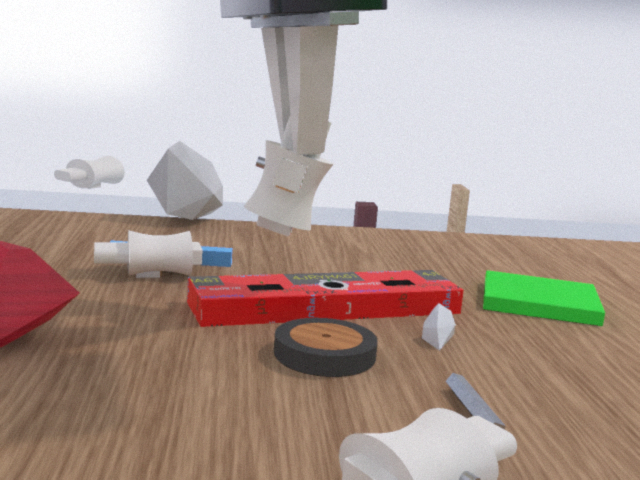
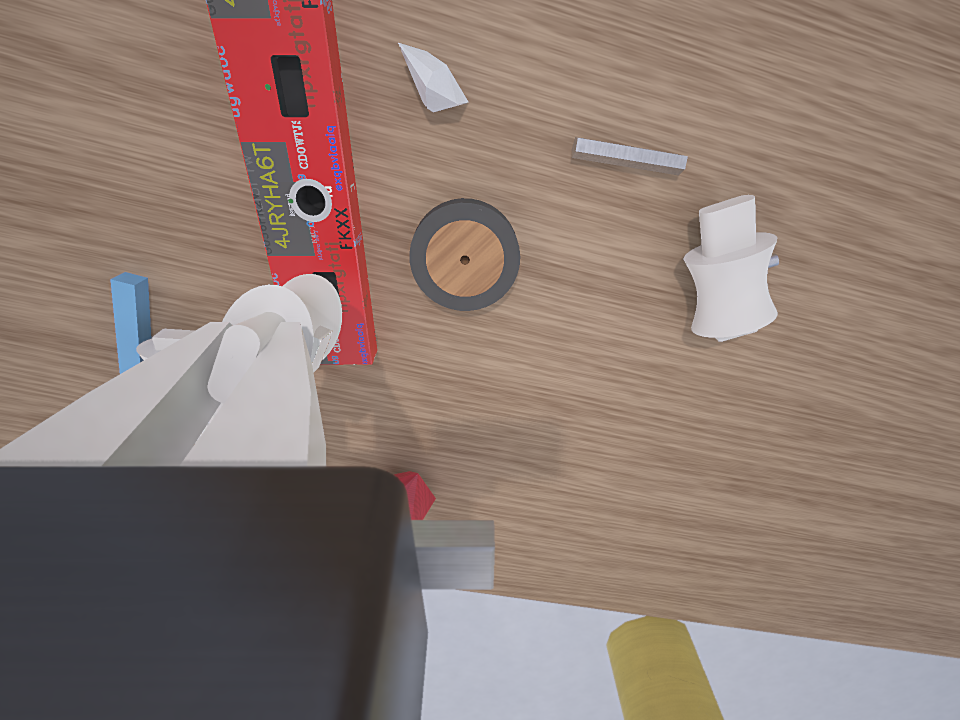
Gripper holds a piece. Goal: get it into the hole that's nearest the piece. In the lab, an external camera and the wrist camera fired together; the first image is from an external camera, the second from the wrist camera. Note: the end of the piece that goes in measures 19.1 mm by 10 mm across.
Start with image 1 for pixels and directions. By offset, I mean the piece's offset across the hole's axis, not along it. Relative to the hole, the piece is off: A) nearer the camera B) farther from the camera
A

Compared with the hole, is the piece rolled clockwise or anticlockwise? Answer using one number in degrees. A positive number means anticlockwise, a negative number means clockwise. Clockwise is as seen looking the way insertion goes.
-25

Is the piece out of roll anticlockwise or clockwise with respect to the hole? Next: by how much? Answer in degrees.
25° clockwise
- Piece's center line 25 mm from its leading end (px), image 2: [286, 333]
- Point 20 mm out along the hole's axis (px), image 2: [314, 310]
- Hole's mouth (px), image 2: [327, 292]
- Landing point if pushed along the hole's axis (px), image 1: [269, 288]

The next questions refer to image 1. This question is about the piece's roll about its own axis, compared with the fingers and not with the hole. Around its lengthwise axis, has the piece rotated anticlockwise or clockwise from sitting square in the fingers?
Clockwise

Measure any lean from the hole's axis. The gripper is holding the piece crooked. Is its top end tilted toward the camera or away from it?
away
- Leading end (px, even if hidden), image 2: [309, 320]
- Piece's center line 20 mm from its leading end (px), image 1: [285, 194]
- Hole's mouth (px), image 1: [265, 287]
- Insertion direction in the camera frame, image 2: [-0.02, -0.50, 0.87]

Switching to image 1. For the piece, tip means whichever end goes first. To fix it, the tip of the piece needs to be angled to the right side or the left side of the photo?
It needs to be angled to the right side.

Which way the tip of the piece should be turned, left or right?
It should be turned to the right.
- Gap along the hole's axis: 33.6 mm
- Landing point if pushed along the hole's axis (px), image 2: [331, 288]
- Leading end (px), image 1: [273, 229]
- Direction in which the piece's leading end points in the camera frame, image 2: [-0.06, -0.26, 0.96]
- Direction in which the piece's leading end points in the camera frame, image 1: [-0.33, 0.93, 0.19]

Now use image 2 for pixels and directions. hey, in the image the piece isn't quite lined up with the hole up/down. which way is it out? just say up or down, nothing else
up

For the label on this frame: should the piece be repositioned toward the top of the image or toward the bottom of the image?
Bottom
